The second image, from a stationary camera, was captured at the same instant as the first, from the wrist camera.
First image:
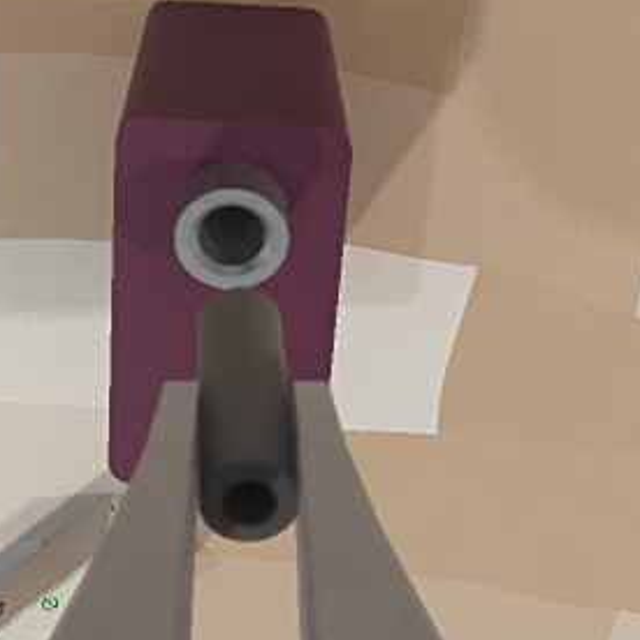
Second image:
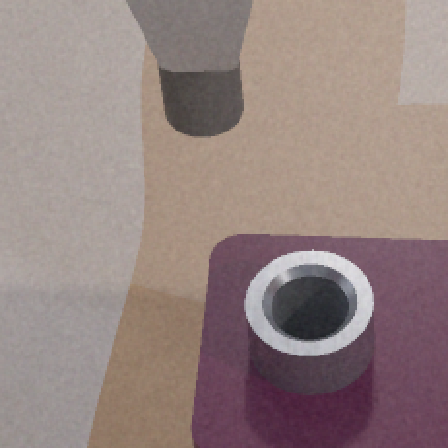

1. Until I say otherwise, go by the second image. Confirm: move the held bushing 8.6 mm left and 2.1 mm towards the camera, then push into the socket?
Not yet. That move goes the wrong way. Tilt the held bushing's tail end 2 degrees towards the camera, pivoting on its tip. Shift the held bushing 8.6 mm right and 2.1 mm towards the camera. Then guide it straight in.
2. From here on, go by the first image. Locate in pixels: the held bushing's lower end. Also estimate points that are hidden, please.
(239, 322)
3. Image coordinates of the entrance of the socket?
(231, 240)
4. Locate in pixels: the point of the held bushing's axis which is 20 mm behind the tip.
(247, 470)
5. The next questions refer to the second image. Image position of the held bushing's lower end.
(204, 107)
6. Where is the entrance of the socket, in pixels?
(309, 302)
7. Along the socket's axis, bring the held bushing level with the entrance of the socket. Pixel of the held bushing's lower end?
(226, 294)
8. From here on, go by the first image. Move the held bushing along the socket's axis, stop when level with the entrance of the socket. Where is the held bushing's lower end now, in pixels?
(241, 173)
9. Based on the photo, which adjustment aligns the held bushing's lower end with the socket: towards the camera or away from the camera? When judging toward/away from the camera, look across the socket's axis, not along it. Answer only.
away
